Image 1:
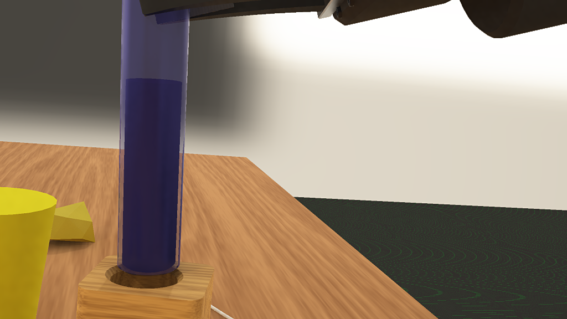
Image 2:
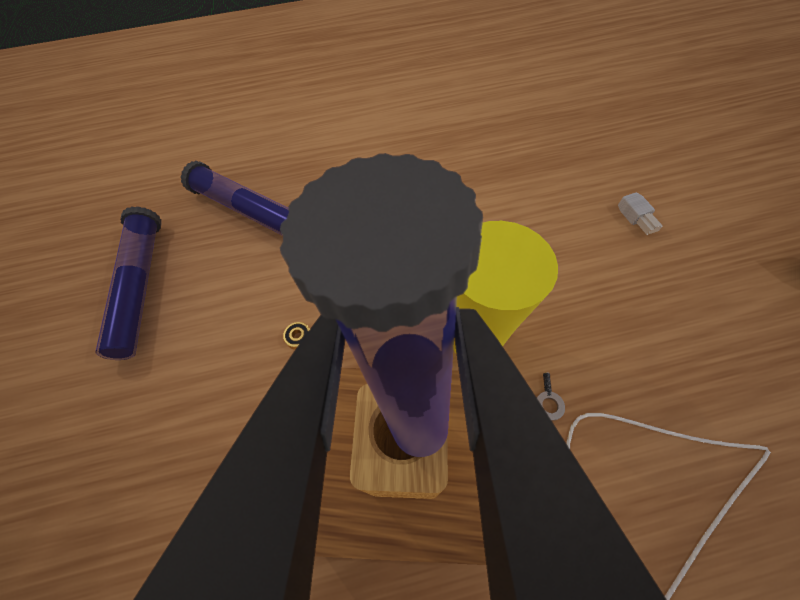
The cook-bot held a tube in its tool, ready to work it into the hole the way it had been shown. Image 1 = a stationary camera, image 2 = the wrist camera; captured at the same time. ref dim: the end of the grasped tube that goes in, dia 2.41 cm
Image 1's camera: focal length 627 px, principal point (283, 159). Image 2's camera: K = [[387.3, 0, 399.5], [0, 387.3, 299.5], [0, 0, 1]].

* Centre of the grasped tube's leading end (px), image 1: (148, 265)
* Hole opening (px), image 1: (144, 274)
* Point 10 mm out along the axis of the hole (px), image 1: (146, 249)
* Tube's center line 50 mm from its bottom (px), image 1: (152, 140)
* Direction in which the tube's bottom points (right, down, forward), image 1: [-0.07, 0.98, 0.19]
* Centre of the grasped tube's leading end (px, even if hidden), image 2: (420, 428)
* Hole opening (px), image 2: (401, 428)
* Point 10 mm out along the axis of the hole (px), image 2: (400, 424)
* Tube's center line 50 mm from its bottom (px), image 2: (413, 392)
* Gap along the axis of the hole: 0.8 mm
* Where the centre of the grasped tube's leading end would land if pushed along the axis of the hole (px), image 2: (420, 428)
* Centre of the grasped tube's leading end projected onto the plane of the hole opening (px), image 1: (148, 267)

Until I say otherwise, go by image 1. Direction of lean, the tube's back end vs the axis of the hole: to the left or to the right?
Left

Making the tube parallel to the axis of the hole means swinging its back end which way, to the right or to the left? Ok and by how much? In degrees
Right, 2.5°

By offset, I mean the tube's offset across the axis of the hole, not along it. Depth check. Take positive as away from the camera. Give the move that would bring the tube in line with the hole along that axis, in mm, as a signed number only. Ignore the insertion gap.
-8.2

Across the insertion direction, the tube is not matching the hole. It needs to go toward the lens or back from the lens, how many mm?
Toward the lens, 8.2 mm.

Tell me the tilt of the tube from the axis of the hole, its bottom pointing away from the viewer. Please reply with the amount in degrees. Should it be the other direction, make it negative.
2.4

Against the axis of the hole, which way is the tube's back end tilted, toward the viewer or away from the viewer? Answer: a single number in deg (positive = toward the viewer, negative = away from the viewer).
2.4

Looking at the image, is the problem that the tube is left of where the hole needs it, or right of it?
It's right of it.
